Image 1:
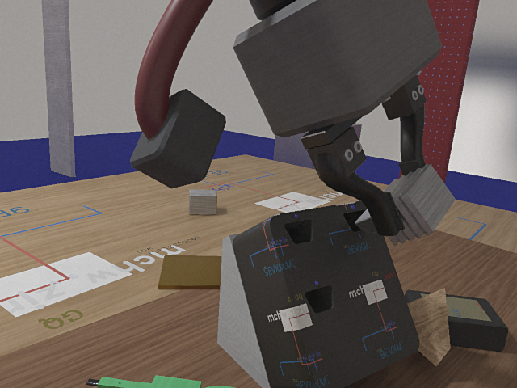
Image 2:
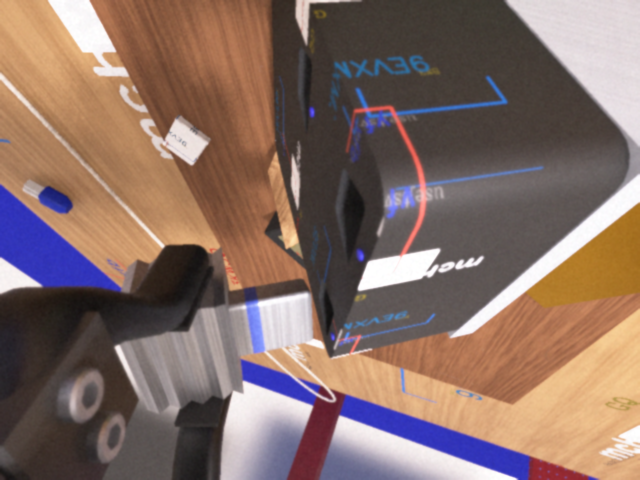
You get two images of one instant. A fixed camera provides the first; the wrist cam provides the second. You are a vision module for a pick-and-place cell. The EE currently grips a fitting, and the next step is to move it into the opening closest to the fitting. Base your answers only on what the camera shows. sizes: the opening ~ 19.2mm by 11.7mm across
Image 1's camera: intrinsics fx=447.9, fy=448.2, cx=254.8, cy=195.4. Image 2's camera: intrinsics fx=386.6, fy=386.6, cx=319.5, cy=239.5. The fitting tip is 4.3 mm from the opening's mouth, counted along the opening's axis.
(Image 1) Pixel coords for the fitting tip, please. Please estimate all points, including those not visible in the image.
x=367, y=222
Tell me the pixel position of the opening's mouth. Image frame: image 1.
x=357, y=221
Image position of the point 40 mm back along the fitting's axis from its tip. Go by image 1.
x=423, y=200
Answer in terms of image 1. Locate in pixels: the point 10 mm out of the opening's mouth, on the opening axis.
x=369, y=216
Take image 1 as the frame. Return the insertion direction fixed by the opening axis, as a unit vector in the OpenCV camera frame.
[-0.51, 0.33, 0.79]
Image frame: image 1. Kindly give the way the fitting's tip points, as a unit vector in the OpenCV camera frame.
[-0.51, 0.32, 0.80]
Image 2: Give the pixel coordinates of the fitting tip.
x=307, y=305
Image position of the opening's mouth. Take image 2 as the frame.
x=325, y=306
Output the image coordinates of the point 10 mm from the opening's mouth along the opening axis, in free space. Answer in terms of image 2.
x=289, y=313
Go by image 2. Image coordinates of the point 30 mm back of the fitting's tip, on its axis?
x=199, y=326
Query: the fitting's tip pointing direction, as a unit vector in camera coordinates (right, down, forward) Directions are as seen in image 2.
[0.97, -0.15, 0.20]
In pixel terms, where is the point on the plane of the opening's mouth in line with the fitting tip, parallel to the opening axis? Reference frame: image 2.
x=322, y=302
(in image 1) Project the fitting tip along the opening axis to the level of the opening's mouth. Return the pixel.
x=362, y=224
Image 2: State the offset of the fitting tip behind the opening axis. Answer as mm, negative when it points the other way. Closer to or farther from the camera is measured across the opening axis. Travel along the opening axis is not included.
3.6
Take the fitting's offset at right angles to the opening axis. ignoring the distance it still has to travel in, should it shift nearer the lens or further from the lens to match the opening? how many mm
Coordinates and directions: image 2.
nearer the lens, 3.6 mm
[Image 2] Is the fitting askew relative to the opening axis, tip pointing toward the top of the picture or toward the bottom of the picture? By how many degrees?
0°
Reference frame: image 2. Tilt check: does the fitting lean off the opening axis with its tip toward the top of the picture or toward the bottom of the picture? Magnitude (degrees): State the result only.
0°
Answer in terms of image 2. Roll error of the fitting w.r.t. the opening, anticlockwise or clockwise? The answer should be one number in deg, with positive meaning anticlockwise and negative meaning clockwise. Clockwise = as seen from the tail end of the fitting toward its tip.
26
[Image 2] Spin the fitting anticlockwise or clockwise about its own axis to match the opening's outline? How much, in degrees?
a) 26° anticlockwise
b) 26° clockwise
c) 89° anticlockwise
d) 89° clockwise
b
